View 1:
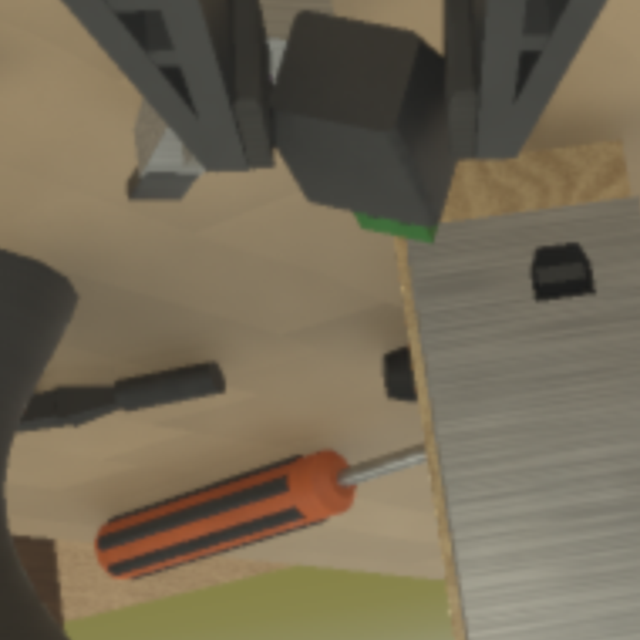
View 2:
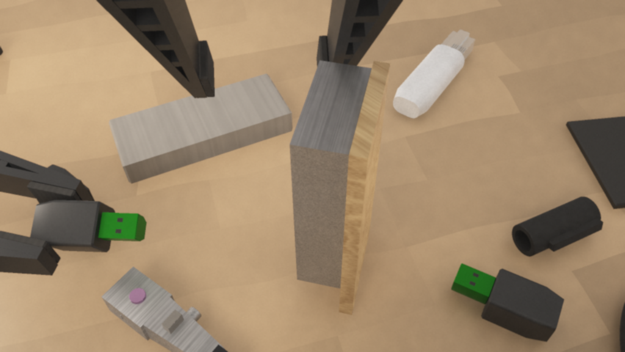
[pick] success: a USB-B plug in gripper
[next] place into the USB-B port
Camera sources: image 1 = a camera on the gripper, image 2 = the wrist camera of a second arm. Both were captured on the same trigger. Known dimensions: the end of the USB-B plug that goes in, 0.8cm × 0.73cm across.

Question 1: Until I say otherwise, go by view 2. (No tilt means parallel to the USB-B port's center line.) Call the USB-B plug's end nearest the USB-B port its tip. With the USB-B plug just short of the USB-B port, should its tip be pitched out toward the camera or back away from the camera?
Out toward the camera
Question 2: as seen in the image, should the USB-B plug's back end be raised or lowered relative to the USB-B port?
it should be raised.
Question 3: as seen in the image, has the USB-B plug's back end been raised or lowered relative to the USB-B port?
it's been lowered.
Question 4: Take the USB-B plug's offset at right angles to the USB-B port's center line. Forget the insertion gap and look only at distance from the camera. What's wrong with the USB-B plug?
Too close to the camera.
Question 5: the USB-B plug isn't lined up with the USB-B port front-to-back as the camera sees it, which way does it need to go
back, away from the camera
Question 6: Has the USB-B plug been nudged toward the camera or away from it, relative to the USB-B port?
Toward it
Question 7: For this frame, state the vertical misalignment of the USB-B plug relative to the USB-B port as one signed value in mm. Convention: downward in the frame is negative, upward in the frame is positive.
-14.7 mm
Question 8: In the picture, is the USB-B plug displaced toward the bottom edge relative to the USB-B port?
Yes
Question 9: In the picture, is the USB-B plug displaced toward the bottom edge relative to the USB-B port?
Yes
